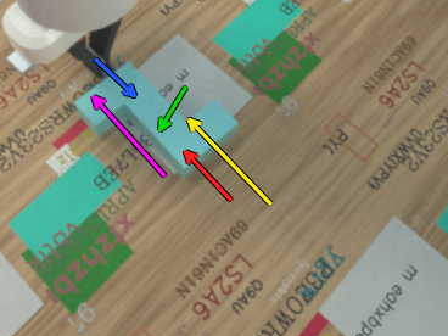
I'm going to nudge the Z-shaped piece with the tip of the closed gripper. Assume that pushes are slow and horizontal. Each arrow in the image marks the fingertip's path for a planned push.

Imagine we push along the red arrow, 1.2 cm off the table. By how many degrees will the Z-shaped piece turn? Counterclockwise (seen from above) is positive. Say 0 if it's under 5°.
0
